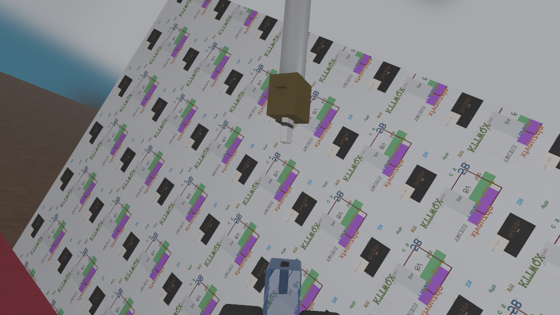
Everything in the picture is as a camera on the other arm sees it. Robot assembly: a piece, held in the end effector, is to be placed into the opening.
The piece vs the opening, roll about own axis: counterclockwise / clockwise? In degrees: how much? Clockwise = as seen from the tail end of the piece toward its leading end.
Clockwise, 21 degrees

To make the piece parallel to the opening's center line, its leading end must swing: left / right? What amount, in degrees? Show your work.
Leading end at x=286, y=142
30 mm back along its center line: x=296, y=26
If it were straight, that would be at x=294, y=29
The difference has a component of 2.0 px right
At about 3.89 px/mm, that's 2.0 / 3.89 = 0.5 mm
Its tail end leans asin(0.5 / 30) = 1° that way, so its leading end points left
So: Right, 1 degree

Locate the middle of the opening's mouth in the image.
x=284, y=264

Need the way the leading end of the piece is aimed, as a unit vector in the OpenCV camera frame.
[-0.08, 0.99, -0.07]

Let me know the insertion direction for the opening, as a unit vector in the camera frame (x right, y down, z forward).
[-0.07, 0.99, -0.12]

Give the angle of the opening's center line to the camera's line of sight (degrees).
77 degrees

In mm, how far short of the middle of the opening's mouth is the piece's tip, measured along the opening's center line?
28.9 mm

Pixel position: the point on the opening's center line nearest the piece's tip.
x=292, y=143

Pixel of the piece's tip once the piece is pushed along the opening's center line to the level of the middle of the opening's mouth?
x=278, y=263
